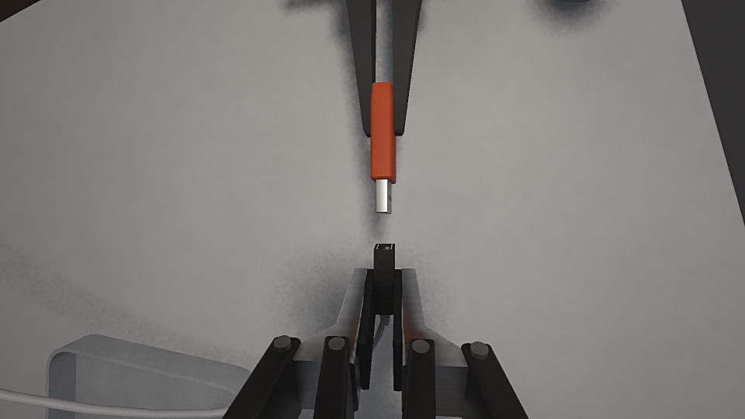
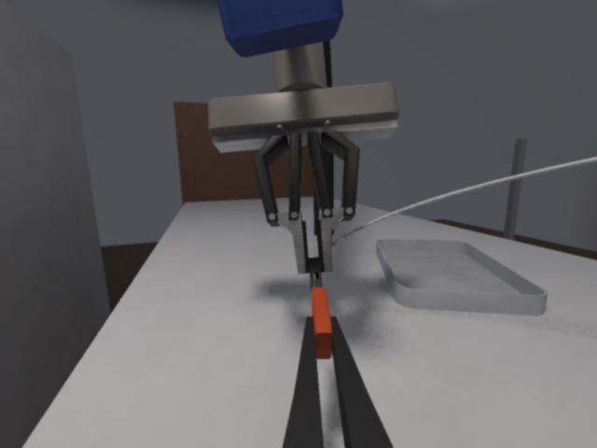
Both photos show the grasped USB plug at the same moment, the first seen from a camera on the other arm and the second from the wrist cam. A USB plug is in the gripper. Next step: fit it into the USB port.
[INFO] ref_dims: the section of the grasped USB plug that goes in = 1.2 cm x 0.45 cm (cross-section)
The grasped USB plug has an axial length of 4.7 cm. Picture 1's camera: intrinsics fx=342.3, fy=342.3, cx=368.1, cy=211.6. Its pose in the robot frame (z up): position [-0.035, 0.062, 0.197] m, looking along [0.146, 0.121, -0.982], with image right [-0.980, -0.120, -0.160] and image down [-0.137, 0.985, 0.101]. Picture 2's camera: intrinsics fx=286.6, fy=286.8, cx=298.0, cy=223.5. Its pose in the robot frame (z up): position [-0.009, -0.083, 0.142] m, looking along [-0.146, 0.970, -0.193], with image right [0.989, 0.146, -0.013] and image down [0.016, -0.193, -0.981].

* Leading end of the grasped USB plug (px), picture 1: [383, 213]
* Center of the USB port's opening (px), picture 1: [384, 246]
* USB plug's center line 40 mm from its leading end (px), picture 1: [383, 107]
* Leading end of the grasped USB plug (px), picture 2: [317, 287]
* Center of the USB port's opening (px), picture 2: [316, 281]
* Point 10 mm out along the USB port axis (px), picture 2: [316, 288]
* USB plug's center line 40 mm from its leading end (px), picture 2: [322, 335]
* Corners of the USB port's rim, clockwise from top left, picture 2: [311, 272], [319, 271], [320, 289], [313, 290]
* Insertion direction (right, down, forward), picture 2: [0.01, -0.24, 0.97]
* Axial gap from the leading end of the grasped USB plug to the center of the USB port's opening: 13 mm
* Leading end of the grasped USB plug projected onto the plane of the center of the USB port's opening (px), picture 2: [316, 278]
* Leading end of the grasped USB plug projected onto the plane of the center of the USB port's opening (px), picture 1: [384, 247]
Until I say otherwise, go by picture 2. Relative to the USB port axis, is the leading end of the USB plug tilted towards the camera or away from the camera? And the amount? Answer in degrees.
Towards, 6°
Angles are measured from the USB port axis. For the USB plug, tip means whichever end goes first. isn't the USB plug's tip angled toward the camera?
yes
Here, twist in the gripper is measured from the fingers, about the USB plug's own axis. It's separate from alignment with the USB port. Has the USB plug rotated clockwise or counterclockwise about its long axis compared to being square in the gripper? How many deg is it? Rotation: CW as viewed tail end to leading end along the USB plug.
0°
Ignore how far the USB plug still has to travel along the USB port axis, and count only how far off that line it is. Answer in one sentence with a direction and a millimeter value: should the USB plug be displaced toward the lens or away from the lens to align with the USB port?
It should be displaced 2 mm away from the lens.
